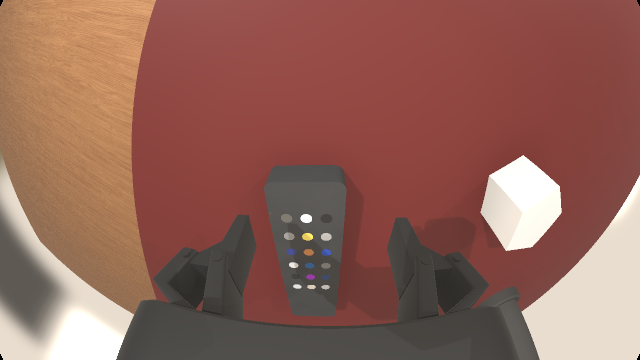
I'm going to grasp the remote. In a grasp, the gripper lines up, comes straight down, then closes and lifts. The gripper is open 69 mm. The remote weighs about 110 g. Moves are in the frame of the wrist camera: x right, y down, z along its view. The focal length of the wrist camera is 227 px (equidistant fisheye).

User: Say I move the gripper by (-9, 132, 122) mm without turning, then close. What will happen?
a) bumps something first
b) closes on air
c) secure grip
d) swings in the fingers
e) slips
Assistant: b
